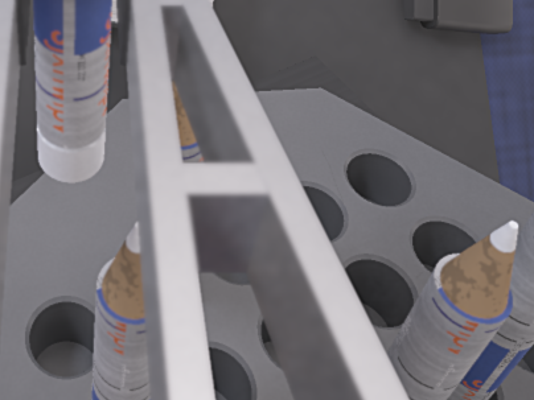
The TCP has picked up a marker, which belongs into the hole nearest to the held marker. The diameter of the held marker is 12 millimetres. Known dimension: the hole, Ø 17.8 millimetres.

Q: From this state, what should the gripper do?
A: It's lined up and straight, so guide it straight in.
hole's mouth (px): [66, 335]
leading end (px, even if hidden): [71, 157]
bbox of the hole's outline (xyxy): [29, 299, 103, 374]
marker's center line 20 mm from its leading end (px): [71, 83]
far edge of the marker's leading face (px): [70, 136]
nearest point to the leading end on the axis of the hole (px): [65, 157]
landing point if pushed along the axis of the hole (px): [70, 336]
